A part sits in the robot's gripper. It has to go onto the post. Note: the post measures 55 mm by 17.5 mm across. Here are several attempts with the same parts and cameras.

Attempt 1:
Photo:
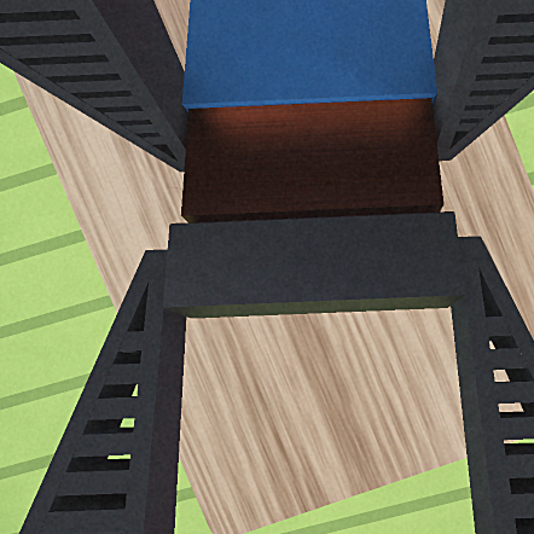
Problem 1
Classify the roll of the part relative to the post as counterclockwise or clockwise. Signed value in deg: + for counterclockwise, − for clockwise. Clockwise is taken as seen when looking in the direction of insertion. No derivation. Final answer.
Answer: 0
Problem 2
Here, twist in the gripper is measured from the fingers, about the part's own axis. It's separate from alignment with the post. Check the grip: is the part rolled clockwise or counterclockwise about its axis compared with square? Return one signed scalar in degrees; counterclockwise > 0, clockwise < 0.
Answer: 0
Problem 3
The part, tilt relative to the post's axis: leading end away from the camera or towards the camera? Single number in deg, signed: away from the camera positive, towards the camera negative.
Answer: 0

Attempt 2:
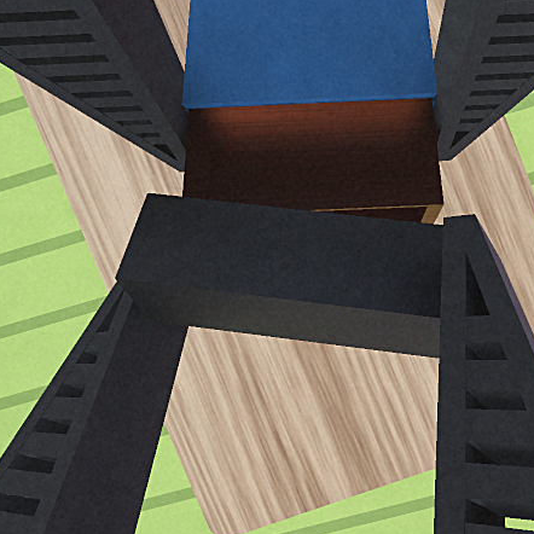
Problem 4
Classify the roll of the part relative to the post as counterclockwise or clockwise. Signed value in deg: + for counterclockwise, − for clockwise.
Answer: 0
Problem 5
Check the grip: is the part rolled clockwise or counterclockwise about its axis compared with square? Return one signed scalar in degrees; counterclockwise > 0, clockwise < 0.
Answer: -26
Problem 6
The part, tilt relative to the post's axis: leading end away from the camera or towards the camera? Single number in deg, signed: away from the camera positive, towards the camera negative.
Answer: 13
